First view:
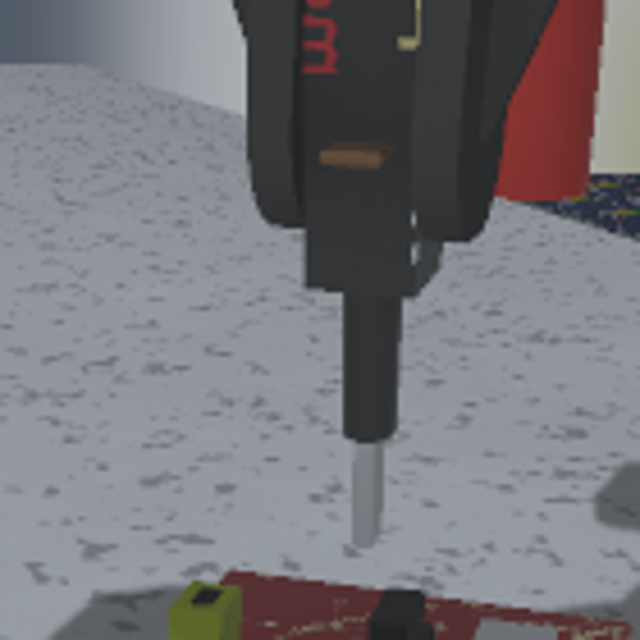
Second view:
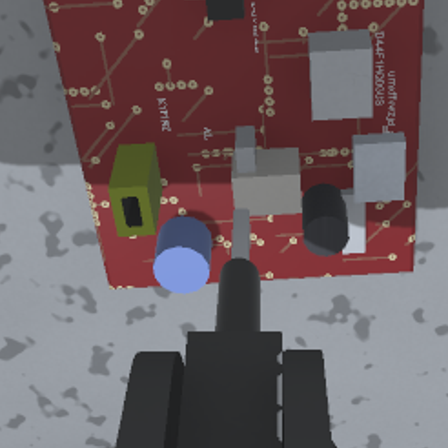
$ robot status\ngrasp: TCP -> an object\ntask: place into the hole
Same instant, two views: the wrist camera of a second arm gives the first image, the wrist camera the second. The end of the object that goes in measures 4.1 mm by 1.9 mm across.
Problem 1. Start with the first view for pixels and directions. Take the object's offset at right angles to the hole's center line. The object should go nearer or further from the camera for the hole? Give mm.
Further, 1.6 mm.
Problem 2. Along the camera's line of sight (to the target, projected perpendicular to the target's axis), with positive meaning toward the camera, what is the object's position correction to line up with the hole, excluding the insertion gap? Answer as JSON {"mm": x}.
{"mm": -1.6}
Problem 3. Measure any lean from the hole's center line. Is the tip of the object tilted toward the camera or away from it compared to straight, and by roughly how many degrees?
Away from the camera, 5°
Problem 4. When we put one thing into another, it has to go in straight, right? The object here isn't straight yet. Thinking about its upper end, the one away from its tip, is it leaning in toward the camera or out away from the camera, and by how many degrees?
In toward the camera, 5 degrees.
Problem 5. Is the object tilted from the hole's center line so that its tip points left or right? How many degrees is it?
Right, 2°
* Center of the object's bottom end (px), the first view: [366, 539]
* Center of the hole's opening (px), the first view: [206, 597]
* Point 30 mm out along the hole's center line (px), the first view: [214, 282]
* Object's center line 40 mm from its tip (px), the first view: [378, 96]
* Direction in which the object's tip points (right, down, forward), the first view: [0.01, 0.91, 0.41]
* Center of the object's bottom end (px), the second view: [242, 222]
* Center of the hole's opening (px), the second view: [132, 212]
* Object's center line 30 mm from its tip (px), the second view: [235, 403]
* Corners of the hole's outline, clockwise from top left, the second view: [120, 197], [137, 196], [143, 226], [126, 227]
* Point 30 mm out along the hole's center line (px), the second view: [102, 360]
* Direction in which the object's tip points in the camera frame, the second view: [-0.01, -0.75, 0.66]
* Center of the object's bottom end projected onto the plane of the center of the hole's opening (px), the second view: [243, 192]
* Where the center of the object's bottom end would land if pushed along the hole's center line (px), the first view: [362, 610]
